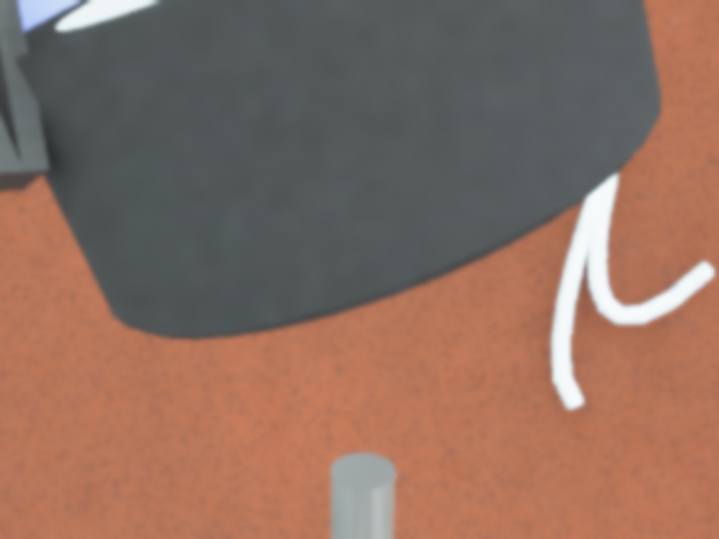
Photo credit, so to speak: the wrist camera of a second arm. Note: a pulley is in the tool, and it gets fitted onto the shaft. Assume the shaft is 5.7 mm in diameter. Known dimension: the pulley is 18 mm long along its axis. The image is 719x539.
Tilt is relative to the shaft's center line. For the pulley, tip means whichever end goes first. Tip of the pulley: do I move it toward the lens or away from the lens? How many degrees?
Away from the lens, 5°

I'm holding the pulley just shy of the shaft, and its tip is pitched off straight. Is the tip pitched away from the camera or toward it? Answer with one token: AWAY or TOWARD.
TOWARD

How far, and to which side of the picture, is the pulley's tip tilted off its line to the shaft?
20° to the right

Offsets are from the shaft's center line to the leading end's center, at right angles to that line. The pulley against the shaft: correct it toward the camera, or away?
away
